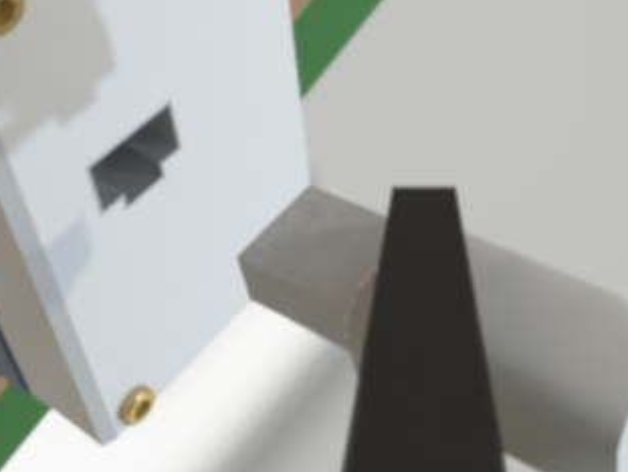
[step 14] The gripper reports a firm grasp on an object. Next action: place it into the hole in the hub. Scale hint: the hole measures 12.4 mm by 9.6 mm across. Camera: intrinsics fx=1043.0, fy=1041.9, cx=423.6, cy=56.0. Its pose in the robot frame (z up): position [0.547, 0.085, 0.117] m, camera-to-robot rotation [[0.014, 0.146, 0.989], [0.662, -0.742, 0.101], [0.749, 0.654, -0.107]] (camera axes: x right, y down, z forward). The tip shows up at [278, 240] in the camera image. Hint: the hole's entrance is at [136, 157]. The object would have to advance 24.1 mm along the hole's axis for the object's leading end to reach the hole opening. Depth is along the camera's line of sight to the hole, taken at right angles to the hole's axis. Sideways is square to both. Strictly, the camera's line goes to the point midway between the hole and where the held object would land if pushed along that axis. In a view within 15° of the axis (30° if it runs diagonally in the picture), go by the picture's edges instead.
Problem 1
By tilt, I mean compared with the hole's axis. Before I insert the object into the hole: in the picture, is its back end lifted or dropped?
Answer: Lifted
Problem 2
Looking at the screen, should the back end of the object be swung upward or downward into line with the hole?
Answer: downward
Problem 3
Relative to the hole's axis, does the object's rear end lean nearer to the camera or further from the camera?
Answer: Nearer
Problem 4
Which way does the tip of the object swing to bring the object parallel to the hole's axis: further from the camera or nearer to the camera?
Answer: Nearer
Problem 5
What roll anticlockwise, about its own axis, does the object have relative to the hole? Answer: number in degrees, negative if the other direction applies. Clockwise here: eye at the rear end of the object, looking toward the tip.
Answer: 0
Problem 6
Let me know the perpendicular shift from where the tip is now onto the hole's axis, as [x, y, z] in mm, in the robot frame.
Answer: [3.8, -0.1, 1.5]
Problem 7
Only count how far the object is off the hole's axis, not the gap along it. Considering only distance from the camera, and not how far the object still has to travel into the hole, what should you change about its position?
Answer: Move it farther from the camera
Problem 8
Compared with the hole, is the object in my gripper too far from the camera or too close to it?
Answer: It's too close to the camera.
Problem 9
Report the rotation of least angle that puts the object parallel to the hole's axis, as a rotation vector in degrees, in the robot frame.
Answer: [5, 6, 0]
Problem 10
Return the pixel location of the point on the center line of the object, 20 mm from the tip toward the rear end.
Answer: [437, 314]
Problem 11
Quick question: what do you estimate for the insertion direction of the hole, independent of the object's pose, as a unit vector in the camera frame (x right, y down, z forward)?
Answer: [-0.82, -0.37, 0.43]
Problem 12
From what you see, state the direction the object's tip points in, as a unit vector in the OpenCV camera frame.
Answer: [-0.82, -0.26, 0.51]
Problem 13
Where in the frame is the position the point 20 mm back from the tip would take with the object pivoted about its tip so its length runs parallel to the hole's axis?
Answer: [437, 333]
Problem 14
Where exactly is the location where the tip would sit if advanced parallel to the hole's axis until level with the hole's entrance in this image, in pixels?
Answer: [117, 146]
